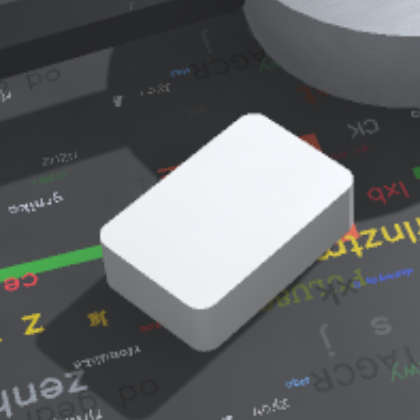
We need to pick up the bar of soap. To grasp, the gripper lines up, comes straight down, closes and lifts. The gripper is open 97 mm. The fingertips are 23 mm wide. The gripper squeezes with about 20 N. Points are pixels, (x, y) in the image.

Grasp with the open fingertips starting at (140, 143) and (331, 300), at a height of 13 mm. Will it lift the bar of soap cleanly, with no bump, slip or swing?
Yes.
